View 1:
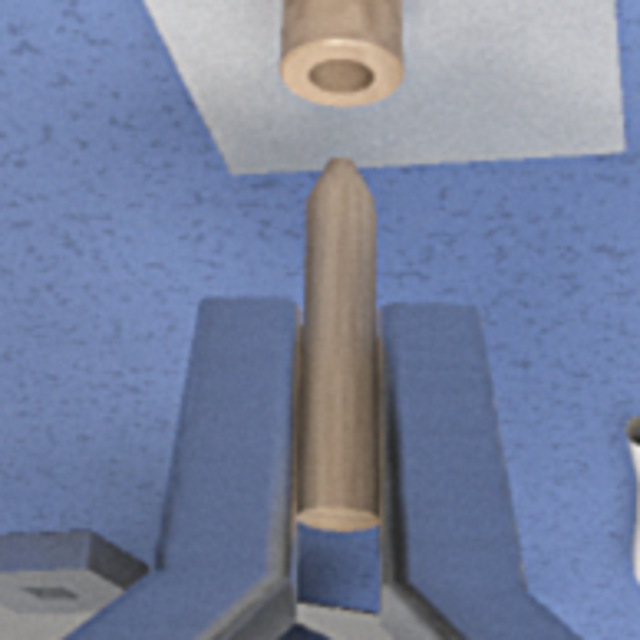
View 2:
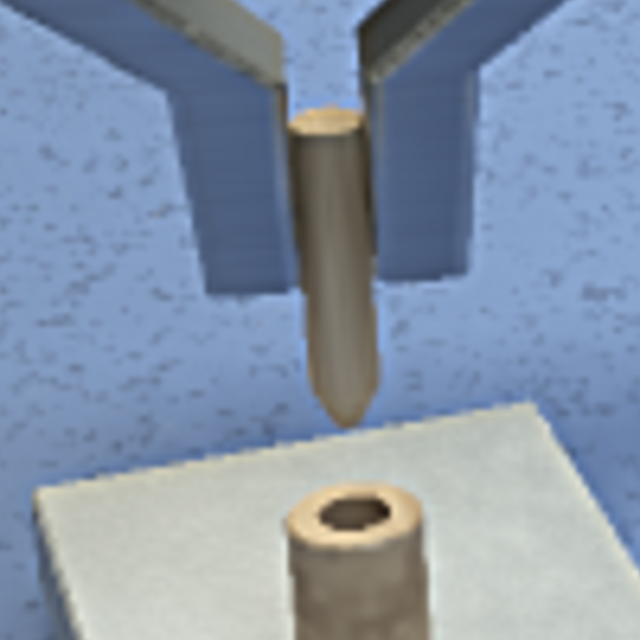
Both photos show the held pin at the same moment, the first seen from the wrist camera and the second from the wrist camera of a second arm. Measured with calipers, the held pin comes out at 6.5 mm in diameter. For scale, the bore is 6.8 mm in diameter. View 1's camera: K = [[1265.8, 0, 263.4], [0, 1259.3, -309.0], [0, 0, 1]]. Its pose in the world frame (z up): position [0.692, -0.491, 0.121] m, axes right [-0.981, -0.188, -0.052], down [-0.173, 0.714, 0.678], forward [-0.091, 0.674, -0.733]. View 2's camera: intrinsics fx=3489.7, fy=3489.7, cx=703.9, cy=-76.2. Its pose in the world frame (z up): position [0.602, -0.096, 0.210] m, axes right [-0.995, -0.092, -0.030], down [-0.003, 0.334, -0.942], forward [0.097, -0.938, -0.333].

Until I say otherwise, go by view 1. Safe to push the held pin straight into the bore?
Yes. It's lined up and straight, so guide it straight in.
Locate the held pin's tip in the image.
(340, 163)
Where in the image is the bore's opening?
(341, 76)
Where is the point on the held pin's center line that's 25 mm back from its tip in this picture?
(338, 452)
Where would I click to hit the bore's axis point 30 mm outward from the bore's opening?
(338, 394)
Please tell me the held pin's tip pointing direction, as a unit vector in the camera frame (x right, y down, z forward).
[0.05, -0.68, 0.73]
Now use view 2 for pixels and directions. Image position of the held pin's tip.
(348, 421)
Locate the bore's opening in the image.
(354, 513)
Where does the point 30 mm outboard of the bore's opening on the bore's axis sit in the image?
(333, 215)
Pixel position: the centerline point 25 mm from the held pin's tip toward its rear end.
(330, 170)
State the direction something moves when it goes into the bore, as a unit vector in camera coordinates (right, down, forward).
[0.03, 0.94, 0.33]
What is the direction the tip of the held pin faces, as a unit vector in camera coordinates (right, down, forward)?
[0.03, 0.94, 0.33]
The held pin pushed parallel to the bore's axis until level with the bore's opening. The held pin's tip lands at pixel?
(354, 512)
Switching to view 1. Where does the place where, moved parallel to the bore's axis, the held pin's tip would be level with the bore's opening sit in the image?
(341, 76)
